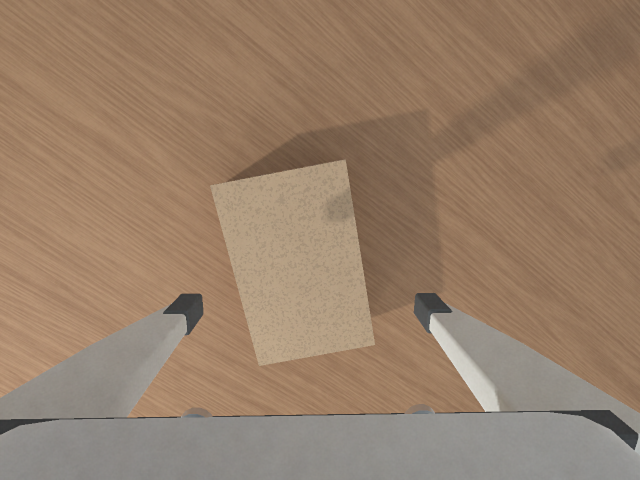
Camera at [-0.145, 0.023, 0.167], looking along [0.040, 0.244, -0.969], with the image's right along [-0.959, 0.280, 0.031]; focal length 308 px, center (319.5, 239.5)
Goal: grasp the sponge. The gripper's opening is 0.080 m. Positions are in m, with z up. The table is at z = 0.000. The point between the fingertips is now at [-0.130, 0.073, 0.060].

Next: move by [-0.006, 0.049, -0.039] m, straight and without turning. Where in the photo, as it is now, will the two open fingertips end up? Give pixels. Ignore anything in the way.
[273, 349] and [421, 347]

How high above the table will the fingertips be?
0.021 m

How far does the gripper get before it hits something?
About 0.055 m

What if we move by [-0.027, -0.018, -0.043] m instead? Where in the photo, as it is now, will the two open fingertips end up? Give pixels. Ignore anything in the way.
[270, 219] and [430, 219]

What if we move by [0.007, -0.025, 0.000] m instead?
[160, 248] and [382, 248]

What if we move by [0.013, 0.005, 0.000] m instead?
[176, 324] and [384, 323]

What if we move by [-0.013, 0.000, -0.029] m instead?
[251, 268] and [421, 268]

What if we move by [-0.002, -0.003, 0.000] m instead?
[206, 294] and [418, 294]
